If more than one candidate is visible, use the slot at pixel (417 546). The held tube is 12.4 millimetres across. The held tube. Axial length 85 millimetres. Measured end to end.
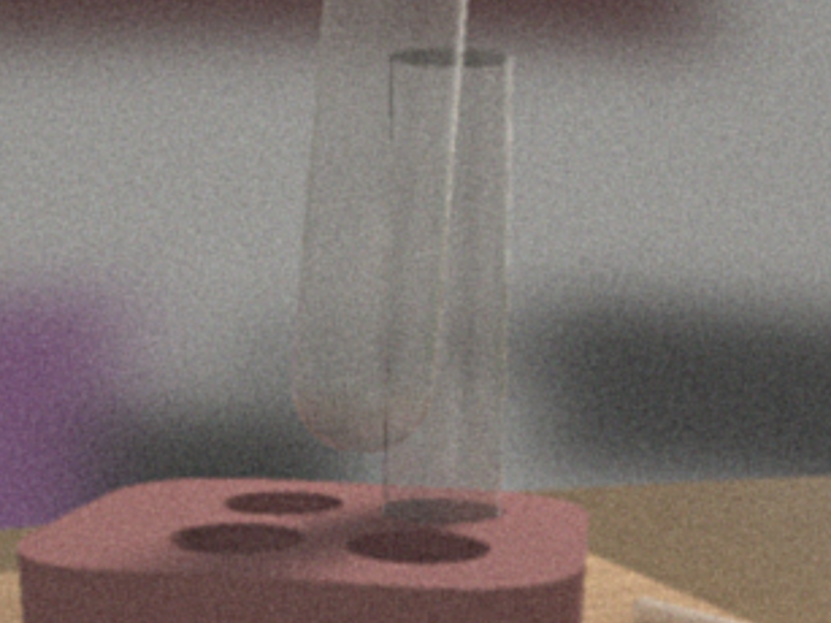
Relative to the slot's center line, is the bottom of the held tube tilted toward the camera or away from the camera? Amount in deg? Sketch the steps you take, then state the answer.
If it were straight, the held tube would be seen about 81° from end-on
It's seen about 89° from end-on
Its rear end leans 89 - 81 = 8° away from the camera, so its bottom points toward the camera
Answer: 8 degrees toward
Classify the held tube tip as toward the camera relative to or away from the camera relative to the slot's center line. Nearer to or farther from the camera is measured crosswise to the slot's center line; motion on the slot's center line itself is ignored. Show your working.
Bottom at (357, 451), slot at (417, 546)
Gap along the axis ≈ 9.3 mm
Pushed straight in, it lands at (356, 555)
Its miss has a component of 9.9 px toward the camera
Scale that way ≈ 2.58 px/mm
Offset = 9.9 / 2.58 = 3.8 mm
Answer: Toward
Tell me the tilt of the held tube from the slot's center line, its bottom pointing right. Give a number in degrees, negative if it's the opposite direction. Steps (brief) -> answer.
Bottom at (357, 451)
30 mm back along its center line: (385, 113)
If it were straight, that would be at (361, 103)
The difference has a component of 23.6 px right
At about 11.72 px/mm, that's 23.6 / 11.72 = 2.0 mm
Its rear end leans asin(2.0 / 30) = 4° that way, so its bottom points left
Answer: -4
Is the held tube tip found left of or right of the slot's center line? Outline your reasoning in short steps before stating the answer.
Bottom at (357, 451), slot at (417, 546)
Gap along the axis ≈ 9.3 mm
Pushed straight in, it lands at (356, 555)
Its miss has a component of 61.7 px left
Scale that way ≈ 11.15 px/mm
Offset = 61.7 / 11.15 = 5.5 mm
Answer: Left
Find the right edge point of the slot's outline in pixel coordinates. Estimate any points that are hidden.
(490, 548)
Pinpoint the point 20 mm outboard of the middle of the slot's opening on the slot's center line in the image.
(422, 326)
